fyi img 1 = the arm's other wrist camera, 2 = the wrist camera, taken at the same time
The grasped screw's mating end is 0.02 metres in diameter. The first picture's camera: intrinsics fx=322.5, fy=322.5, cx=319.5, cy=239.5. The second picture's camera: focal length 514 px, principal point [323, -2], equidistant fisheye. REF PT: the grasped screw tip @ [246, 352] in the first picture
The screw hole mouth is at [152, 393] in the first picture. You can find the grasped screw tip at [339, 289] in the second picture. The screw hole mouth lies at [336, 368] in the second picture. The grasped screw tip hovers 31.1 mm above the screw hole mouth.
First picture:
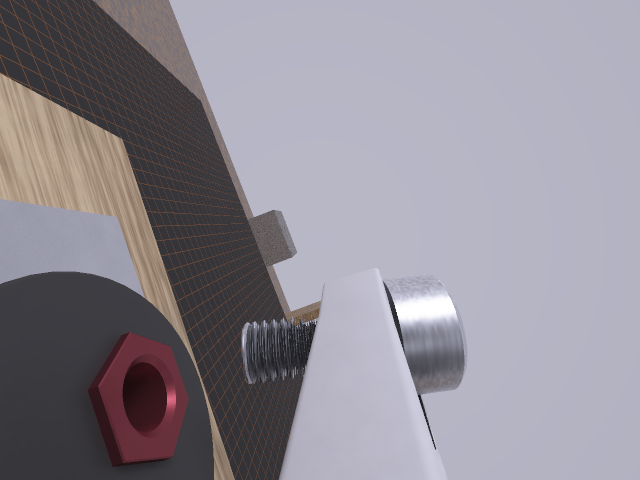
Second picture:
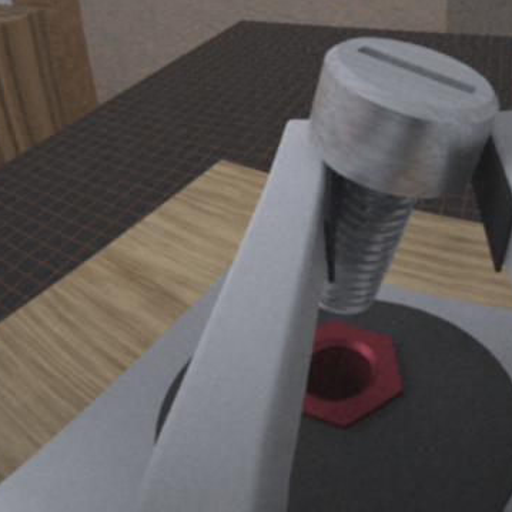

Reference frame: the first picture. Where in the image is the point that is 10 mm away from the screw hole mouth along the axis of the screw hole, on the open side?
[180, 383]

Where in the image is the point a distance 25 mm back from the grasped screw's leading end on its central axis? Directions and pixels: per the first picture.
[322, 343]

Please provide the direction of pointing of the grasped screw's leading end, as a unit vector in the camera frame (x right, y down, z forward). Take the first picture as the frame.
[-0.99, 0.10, -0.06]

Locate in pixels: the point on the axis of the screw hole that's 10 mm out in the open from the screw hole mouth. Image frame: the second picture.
[335, 350]

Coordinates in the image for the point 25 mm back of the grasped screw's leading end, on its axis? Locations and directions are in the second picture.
[364, 221]

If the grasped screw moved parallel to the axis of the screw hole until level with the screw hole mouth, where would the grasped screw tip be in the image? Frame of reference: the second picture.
[342, 354]

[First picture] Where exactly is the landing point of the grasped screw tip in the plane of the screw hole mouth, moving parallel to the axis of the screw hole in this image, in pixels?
[161, 384]

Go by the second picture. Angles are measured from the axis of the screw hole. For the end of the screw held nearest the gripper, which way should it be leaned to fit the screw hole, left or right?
left

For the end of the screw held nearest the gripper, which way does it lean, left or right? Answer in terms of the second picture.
right

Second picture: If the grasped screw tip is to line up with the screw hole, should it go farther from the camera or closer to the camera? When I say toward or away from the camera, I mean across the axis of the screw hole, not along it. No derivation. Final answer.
Closer

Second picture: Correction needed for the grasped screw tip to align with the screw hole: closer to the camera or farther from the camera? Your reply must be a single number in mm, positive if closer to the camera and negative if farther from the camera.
+5.3

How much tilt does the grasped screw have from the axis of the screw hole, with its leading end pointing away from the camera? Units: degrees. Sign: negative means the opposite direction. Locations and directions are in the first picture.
-10
